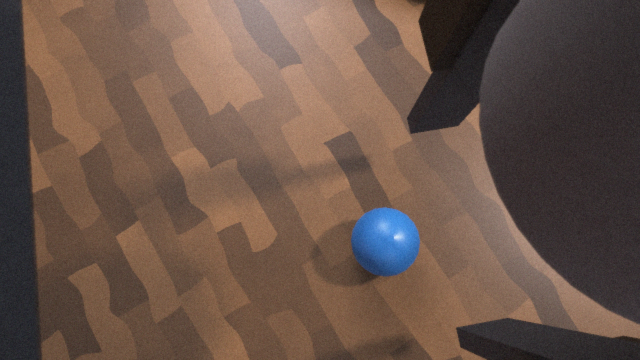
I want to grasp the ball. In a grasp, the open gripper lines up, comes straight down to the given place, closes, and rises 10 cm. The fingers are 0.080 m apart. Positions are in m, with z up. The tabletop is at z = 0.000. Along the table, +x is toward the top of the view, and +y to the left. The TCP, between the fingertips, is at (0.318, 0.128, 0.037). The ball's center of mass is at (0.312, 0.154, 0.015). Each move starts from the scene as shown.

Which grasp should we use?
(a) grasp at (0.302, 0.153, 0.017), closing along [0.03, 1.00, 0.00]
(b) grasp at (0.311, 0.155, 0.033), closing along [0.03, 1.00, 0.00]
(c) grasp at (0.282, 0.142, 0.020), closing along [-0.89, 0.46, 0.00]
(a)

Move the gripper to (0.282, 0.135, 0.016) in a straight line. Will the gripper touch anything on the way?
Yes.
